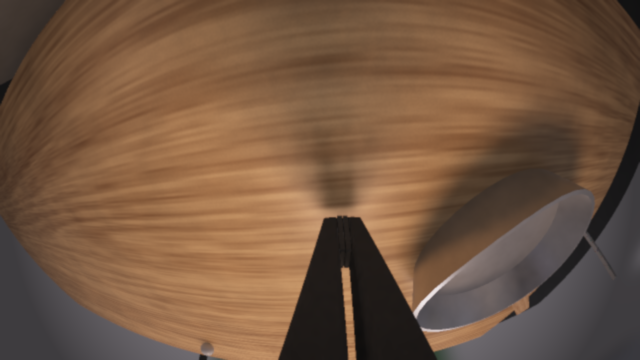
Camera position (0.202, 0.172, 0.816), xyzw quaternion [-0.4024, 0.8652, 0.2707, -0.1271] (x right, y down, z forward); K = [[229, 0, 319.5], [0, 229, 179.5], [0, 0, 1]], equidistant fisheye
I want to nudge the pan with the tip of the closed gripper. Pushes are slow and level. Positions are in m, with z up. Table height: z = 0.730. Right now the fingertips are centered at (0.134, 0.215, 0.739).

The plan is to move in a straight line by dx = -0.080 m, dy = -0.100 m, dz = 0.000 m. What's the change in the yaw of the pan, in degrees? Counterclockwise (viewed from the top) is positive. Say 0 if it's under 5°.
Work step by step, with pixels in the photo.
The push goes from (341, 224) to (527, 208).
In the photo, it goes mostly right.
The center of mass is at (502, 259).
The push's line passes above the center of mass.
Pushing right, above the center of mass, turns it clockwise.
Answer: -31
